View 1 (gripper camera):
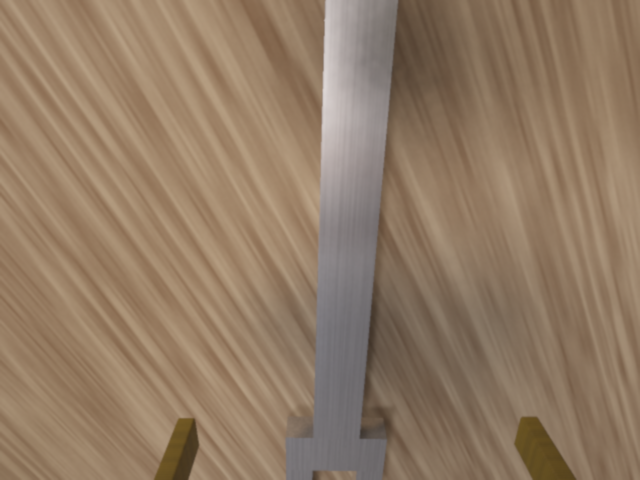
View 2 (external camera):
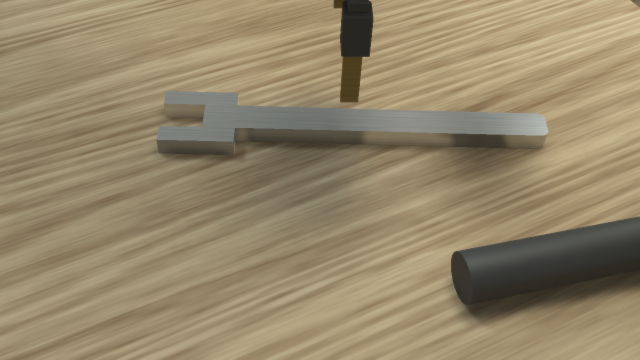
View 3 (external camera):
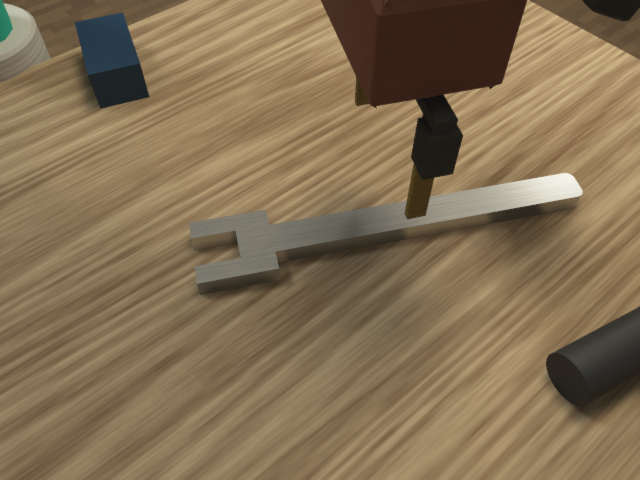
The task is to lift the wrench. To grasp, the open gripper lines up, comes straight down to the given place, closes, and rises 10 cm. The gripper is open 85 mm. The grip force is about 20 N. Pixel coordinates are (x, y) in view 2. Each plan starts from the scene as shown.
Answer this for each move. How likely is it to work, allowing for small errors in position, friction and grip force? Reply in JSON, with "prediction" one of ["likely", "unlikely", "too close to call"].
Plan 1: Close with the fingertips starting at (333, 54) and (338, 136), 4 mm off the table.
{"prediction": "unlikely"}
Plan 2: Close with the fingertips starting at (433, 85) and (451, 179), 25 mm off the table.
{"prediction": "unlikely"}
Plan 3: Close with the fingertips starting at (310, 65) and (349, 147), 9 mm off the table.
{"prediction": "too close to call"}
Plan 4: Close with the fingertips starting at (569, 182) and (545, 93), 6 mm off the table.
{"prediction": "unlikely"}
